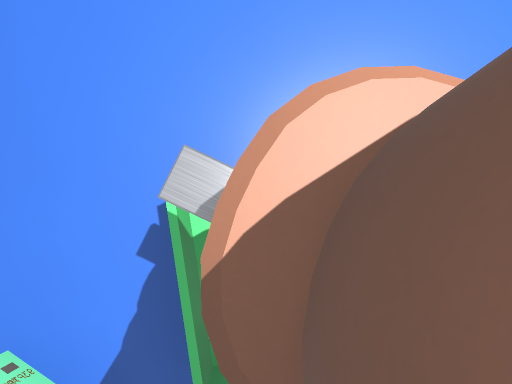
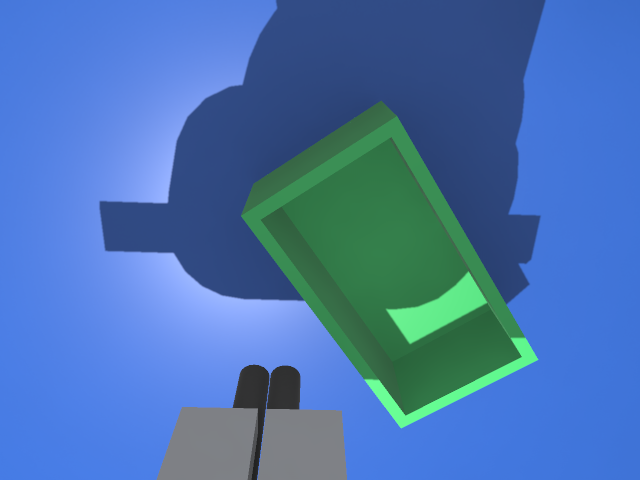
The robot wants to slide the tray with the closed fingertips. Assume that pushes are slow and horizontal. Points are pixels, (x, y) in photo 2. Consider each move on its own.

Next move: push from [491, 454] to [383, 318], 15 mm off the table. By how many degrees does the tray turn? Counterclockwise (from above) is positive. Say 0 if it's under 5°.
-16

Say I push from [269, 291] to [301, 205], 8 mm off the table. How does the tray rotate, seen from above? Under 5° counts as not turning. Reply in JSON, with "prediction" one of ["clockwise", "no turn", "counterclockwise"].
{"prediction": "clockwise"}

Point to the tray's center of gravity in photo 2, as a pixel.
[389, 264]

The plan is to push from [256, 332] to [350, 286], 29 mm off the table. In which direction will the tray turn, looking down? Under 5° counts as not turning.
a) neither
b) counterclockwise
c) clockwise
c

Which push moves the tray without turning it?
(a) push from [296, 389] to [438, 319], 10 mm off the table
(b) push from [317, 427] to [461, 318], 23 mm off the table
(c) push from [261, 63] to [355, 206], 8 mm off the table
(c)

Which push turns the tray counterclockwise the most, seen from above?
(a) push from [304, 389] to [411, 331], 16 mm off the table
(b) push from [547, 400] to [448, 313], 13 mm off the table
(a)
